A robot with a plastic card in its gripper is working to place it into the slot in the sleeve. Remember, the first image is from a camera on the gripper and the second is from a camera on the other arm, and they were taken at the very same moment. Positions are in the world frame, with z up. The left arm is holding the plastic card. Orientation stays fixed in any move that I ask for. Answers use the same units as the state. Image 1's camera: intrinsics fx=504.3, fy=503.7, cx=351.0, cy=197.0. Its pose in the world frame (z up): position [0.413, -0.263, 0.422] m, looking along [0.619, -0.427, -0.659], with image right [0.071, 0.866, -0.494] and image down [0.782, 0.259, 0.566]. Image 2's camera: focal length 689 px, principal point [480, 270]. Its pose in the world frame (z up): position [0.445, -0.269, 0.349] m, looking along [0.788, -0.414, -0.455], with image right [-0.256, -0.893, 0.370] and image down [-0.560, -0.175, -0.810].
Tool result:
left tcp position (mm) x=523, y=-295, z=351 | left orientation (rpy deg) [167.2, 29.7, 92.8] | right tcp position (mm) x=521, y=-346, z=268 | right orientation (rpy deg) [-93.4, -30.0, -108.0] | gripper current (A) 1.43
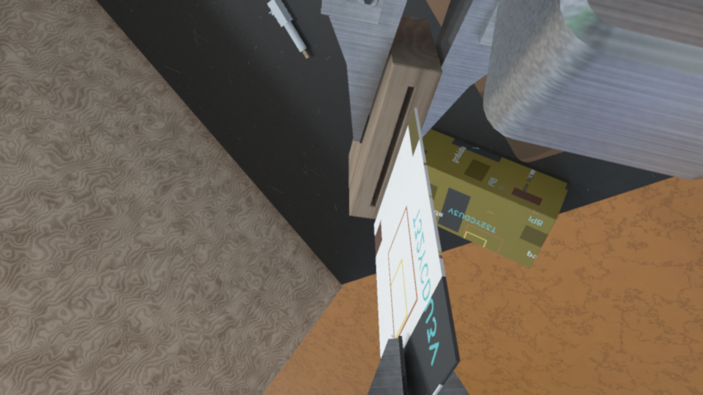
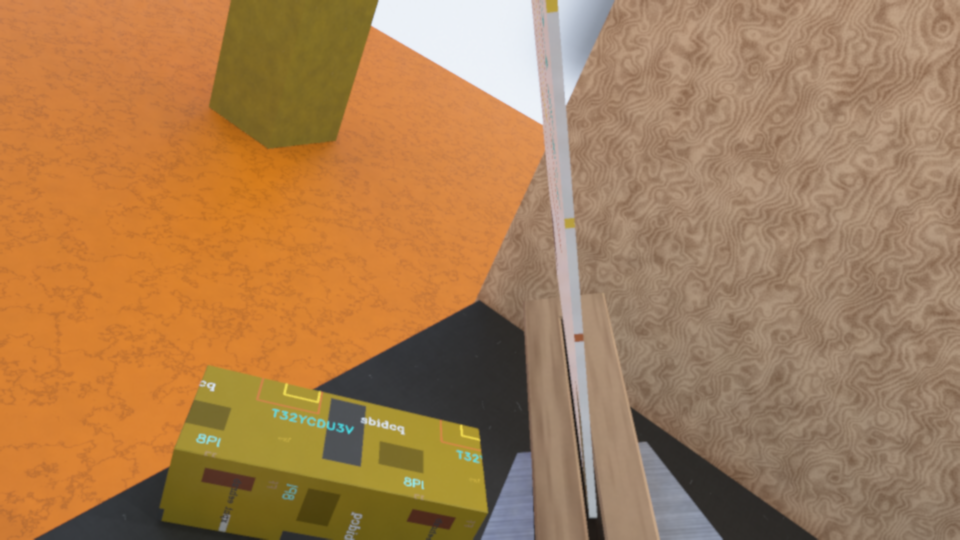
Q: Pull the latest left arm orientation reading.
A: [167.2, 29.7, 92.8]

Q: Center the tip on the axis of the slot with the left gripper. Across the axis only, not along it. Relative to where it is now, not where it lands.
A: x=0, y=0, z=0
